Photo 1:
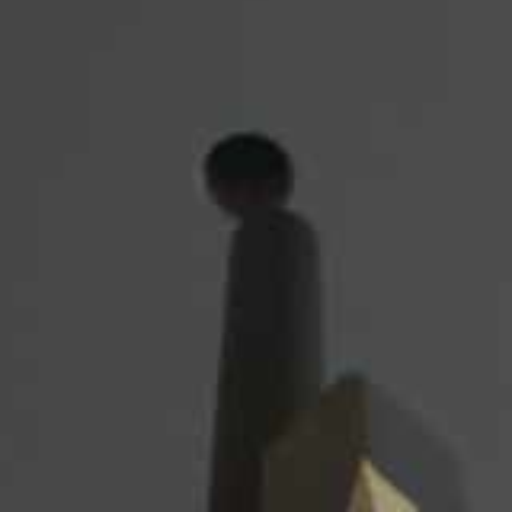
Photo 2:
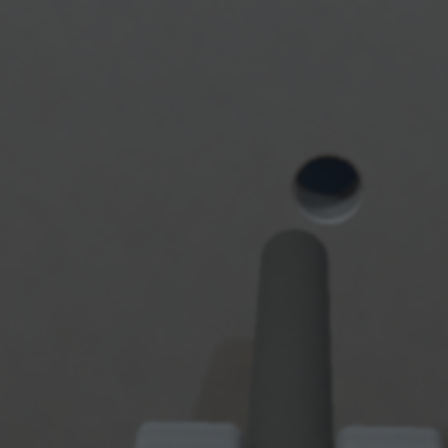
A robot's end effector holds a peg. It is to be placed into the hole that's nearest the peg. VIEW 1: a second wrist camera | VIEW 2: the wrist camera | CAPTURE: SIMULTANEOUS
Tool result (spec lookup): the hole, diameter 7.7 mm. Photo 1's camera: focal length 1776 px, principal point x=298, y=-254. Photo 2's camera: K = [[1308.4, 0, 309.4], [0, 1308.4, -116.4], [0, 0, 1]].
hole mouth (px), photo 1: x=245, y=176
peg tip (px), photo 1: x=275, y=251
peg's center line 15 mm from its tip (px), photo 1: x=272, y=354
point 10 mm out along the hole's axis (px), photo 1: x=241, y=228
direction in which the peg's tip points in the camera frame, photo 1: [0.00, -0.17, 0.98]
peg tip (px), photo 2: x=294, y=261
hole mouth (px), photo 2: x=328, y=189
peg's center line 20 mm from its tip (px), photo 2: x=291, y=367
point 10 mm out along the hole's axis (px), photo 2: x=329, y=226
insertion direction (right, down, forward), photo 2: [0.00, -0.17, 0.98]
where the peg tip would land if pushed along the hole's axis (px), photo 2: x=296, y=185
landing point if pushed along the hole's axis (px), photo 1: x=277, y=149
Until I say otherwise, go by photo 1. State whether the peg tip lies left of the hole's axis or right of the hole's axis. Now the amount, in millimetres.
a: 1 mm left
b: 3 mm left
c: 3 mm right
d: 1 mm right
c
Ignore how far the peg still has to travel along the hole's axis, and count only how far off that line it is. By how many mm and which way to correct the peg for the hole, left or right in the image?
3 mm left
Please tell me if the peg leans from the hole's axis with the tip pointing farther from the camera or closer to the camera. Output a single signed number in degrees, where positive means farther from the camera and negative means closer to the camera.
0.0
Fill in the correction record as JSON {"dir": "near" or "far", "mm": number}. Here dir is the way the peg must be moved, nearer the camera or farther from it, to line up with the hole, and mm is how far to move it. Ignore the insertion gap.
{"dir": "far", "mm": 3}
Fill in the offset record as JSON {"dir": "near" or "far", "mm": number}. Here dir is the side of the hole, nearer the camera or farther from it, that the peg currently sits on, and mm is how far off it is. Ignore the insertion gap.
{"dir": "near", "mm": 3}
